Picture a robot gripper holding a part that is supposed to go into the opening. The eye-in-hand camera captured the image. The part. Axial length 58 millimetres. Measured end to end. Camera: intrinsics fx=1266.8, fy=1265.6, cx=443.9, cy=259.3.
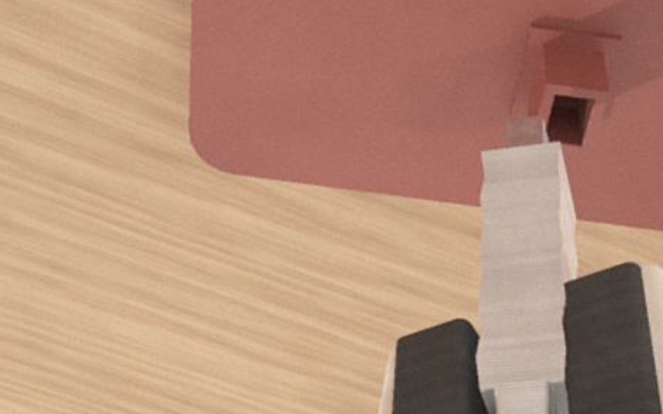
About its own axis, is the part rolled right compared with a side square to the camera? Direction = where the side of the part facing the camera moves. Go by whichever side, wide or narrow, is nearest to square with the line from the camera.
No

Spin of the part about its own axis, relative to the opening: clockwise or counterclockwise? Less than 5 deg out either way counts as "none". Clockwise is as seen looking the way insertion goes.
Counterclockwise

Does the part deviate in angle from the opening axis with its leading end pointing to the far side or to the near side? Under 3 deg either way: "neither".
Near side

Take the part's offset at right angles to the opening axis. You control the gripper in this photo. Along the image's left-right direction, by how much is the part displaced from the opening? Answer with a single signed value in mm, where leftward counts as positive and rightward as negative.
+5 mm

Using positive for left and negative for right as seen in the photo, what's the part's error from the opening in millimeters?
+5 mm

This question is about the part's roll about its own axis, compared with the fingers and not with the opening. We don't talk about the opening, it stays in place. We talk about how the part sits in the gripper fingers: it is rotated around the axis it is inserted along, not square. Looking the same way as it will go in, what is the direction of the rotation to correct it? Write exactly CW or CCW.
CCW

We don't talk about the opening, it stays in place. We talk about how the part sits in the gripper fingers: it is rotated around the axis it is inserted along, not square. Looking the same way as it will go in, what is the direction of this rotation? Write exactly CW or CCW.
CW

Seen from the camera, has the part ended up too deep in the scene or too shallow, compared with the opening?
Too shallow

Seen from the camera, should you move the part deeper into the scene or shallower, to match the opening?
Deeper
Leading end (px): (529, 135)
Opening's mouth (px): (568, 121)
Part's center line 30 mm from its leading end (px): (531, 332)
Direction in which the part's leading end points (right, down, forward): [0.04, -0.77, 0.63]
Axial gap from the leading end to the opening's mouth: 5 mm
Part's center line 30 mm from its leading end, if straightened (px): (538, 302)
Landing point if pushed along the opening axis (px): (528, 111)
